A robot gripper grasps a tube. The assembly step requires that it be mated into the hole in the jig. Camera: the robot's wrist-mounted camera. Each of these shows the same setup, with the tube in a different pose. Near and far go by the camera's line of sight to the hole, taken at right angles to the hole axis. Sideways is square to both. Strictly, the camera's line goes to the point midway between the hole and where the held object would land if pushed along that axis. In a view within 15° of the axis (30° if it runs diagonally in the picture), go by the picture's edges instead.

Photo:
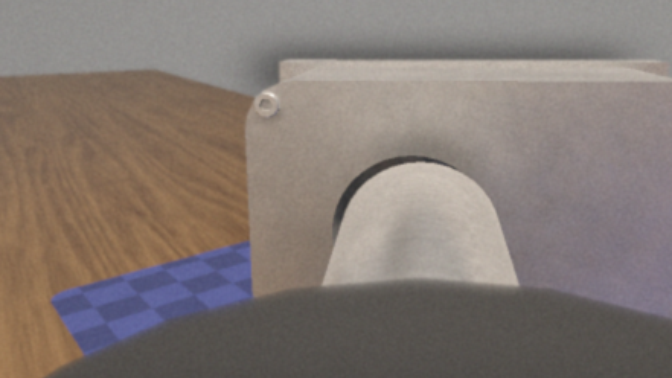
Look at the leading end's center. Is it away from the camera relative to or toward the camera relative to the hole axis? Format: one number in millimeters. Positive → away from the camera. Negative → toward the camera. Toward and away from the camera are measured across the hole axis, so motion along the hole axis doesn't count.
-3

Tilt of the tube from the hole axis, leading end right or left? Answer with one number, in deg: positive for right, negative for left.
-1

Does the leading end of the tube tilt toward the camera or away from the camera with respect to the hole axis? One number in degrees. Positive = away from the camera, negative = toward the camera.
-4
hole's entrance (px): (411, 233)

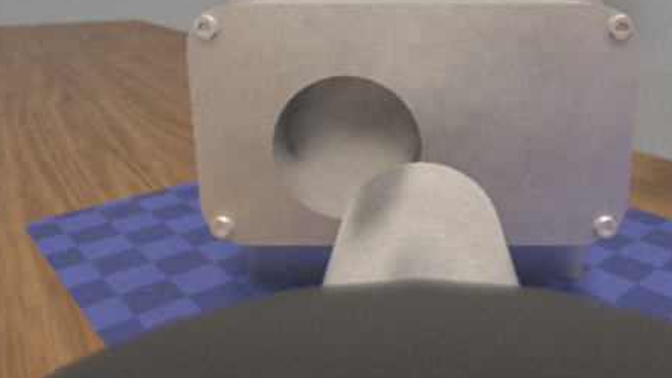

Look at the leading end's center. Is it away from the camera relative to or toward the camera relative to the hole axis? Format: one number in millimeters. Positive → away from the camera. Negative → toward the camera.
+9

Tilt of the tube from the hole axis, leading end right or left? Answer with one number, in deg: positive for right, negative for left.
0

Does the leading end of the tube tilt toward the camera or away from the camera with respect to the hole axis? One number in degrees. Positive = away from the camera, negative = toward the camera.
0
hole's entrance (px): (347, 149)

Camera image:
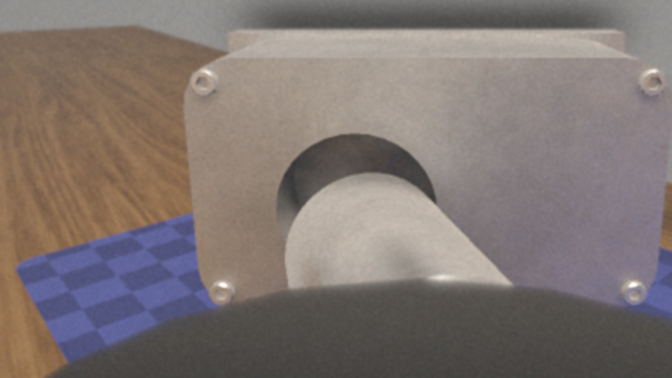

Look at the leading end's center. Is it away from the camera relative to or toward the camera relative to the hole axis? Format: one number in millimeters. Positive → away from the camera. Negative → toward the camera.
+3

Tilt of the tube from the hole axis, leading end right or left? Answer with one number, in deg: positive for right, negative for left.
-15

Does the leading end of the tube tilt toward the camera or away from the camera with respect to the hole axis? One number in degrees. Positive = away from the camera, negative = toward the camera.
+7
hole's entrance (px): (356, 211)

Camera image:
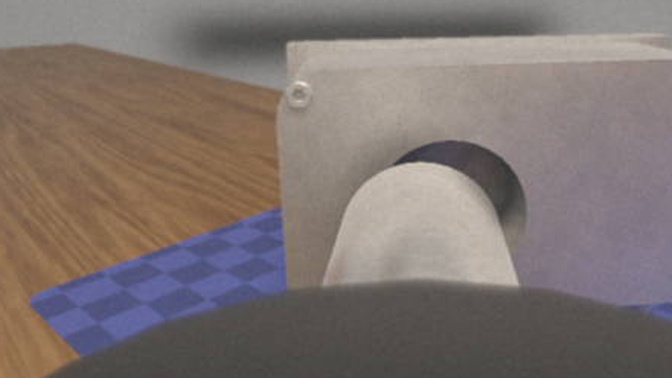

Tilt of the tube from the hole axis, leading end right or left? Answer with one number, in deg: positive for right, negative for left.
+6
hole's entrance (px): (448, 217)

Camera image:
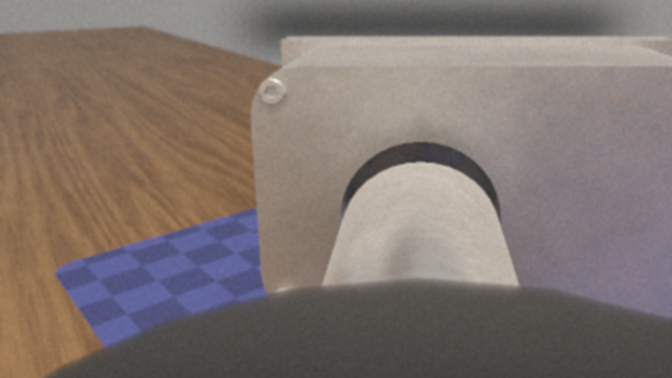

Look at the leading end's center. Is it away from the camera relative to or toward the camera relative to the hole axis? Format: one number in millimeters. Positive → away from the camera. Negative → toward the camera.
0

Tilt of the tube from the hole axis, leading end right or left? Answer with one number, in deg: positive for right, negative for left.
0

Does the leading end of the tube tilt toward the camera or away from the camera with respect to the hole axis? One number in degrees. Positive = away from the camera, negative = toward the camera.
0
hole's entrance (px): (420, 218)

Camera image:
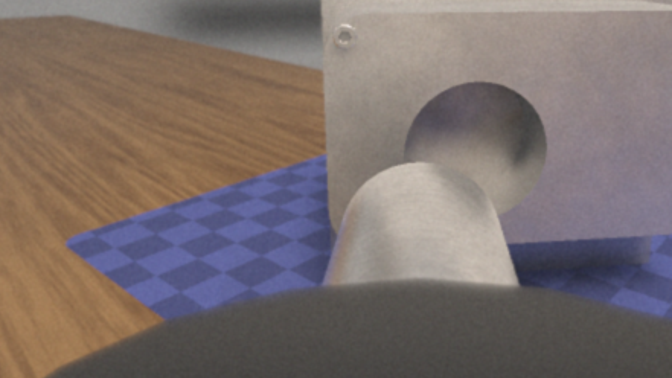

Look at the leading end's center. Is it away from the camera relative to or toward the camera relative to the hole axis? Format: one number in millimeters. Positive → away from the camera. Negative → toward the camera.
+2

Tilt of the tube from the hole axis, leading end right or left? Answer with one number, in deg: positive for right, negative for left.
+6

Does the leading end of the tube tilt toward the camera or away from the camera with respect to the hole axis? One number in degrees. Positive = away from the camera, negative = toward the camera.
+4
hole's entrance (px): (476, 153)

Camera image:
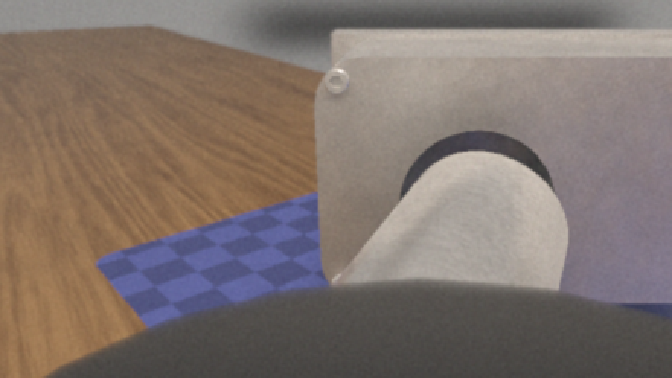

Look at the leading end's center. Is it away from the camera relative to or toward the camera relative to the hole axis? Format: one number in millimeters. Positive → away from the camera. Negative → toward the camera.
-2

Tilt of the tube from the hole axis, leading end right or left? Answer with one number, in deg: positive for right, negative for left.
+21

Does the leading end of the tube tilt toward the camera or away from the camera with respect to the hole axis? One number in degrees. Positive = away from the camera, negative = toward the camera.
-1
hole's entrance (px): (477, 205)

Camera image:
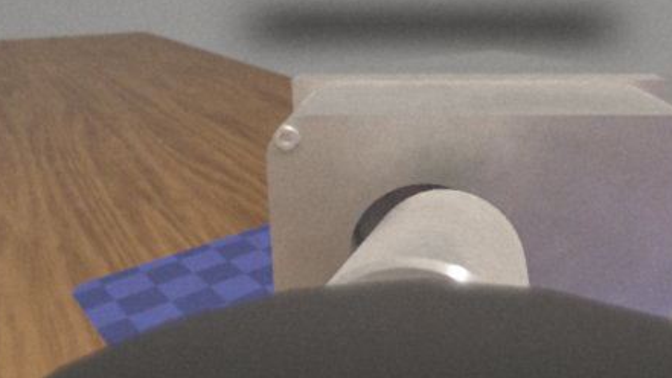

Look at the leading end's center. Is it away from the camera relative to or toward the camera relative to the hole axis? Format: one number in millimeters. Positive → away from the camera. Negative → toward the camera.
-6

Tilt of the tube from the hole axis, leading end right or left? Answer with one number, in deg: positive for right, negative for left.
+7

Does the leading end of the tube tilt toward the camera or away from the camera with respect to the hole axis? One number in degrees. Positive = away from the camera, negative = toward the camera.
+11
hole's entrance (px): (424, 254)
